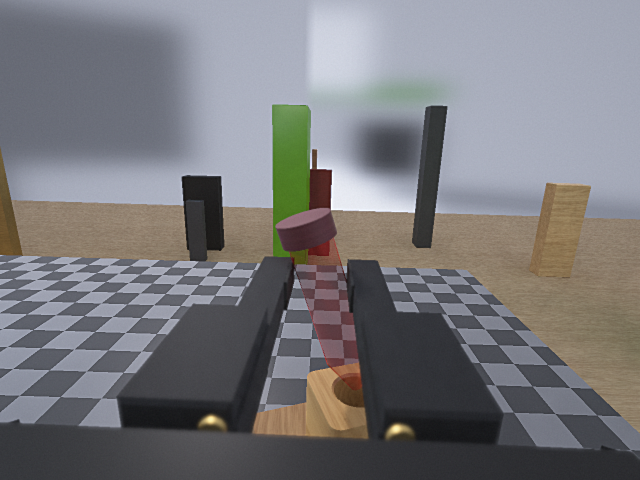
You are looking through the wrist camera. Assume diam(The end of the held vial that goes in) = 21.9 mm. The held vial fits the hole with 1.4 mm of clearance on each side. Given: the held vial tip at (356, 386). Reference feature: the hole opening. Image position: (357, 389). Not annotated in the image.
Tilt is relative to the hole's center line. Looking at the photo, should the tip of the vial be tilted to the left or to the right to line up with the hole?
To the left.
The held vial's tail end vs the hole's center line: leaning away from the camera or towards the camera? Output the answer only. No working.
towards
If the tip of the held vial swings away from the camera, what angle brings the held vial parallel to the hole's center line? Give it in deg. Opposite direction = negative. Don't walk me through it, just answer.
-3.5
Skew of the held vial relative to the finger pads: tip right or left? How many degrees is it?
right, 18.1 degrees
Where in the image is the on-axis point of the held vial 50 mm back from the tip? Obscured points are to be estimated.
(330, 304)
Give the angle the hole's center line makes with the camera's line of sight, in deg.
52.1 degrees
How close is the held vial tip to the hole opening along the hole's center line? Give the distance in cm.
0.19 cm
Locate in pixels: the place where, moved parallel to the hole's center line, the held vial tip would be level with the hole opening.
(356, 389)
